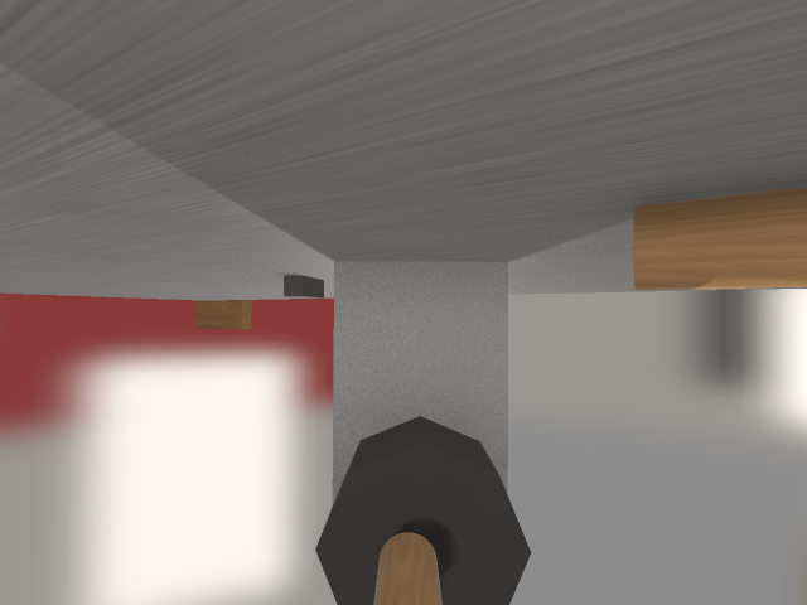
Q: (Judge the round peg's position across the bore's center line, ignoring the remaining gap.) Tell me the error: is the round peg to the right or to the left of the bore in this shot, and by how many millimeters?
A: To the left, 7.2 millimeters
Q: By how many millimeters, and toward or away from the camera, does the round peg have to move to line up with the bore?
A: 5.5 mm away from the camera.
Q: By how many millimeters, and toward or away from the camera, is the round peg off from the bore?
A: 5.5 mm toward the camera.
